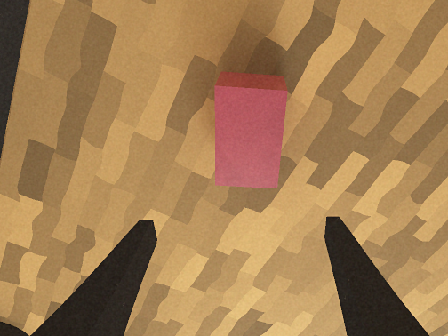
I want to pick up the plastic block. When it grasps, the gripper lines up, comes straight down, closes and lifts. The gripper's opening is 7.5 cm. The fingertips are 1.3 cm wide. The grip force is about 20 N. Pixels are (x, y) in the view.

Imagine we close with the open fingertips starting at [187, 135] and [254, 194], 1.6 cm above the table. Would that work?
No
